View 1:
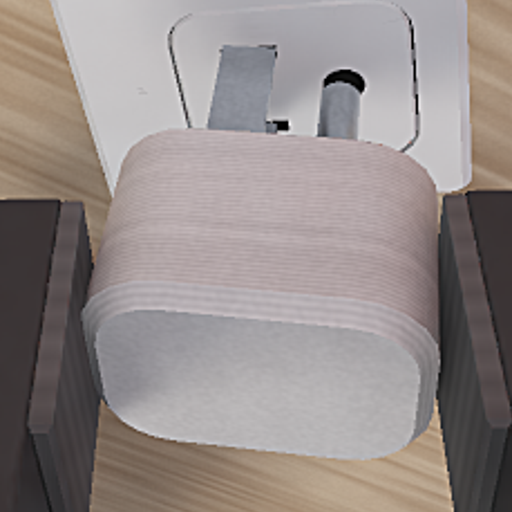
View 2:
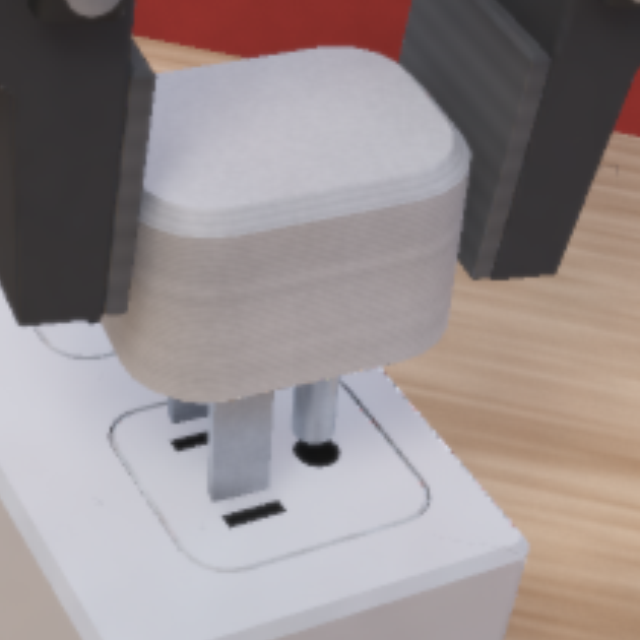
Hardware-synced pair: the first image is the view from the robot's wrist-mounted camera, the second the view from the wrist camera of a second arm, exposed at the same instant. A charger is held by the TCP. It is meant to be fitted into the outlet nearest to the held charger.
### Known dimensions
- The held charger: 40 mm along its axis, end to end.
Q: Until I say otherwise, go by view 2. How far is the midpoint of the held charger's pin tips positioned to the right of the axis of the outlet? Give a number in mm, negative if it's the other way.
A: -1.1

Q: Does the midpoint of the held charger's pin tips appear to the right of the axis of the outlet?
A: No

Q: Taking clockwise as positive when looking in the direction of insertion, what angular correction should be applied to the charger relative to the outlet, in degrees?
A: -6.5°

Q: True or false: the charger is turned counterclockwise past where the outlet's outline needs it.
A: False

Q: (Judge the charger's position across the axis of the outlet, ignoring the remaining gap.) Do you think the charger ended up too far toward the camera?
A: No

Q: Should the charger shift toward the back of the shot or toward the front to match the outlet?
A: Toward the front

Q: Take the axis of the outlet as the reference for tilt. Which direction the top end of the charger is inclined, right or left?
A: It is inclined to the left.

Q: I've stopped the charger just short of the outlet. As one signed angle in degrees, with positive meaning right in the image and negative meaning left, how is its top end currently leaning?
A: -3.6°

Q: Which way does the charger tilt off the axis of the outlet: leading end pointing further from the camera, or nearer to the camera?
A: Further

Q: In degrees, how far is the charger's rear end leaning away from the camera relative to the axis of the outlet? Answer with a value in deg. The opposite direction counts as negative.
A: -2.3
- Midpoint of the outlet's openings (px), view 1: (296, 88)
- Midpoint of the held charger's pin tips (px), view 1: (292, 90)
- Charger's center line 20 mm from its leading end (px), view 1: (276, 219)
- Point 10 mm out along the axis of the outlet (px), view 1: (295, 147)
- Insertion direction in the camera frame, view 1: [0.07, -0.62, 0.78]
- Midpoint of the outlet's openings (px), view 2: (269, 464)
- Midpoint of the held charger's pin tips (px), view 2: (262, 443)
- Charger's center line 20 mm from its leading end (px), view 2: (269, 297)
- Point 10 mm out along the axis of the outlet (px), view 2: (279, 393)
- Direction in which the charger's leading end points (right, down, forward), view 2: [-0.06, 0.71, 0.70]
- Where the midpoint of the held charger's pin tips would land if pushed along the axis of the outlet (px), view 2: (260, 456)
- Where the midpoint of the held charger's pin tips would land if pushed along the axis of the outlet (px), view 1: (292, 79)
